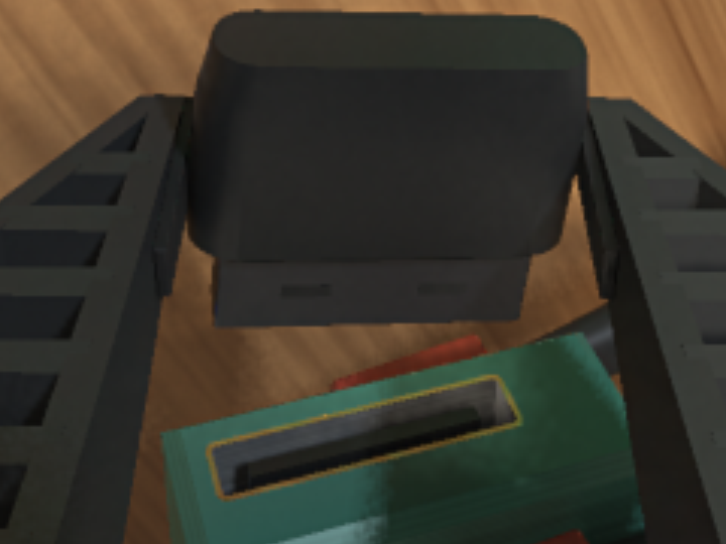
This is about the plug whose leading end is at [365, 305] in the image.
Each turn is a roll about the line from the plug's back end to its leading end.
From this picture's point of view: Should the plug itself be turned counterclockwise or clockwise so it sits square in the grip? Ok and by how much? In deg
clockwise, 9°
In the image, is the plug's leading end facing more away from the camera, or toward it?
away
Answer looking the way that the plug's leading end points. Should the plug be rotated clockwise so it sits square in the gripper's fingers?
yes
